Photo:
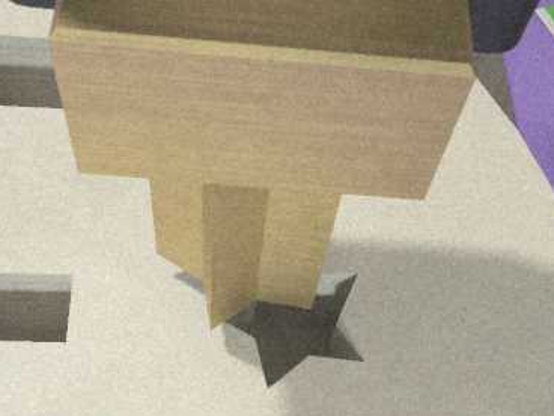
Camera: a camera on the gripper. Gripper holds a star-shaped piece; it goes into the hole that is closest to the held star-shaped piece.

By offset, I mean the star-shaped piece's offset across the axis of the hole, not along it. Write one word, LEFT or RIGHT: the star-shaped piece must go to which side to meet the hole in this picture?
RIGHT
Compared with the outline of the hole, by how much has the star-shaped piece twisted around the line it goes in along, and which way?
Clockwise, 3°.
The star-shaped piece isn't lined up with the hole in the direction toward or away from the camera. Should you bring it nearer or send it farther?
Nearer
